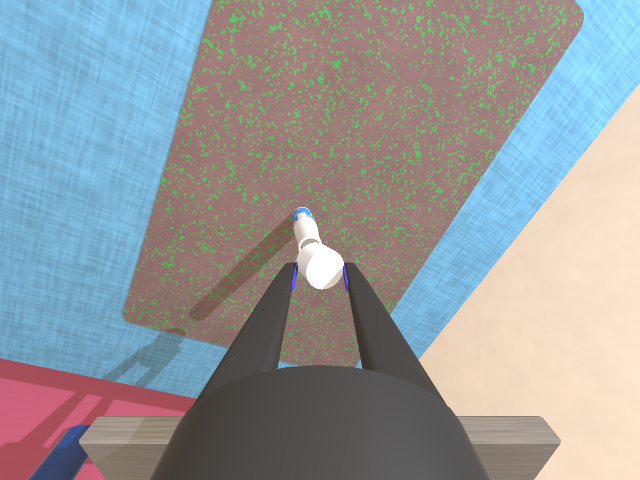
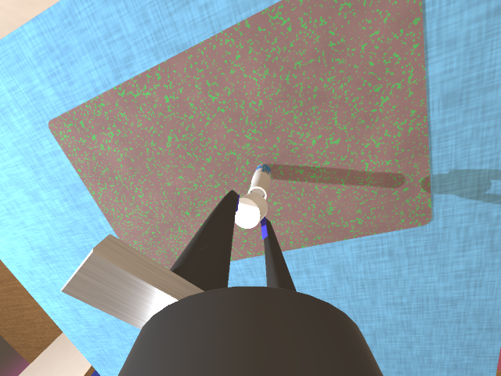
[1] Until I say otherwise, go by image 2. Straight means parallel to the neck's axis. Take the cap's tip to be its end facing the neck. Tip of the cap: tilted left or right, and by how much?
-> Right by 17°
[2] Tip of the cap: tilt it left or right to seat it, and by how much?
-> Left by 17°
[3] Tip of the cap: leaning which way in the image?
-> Right
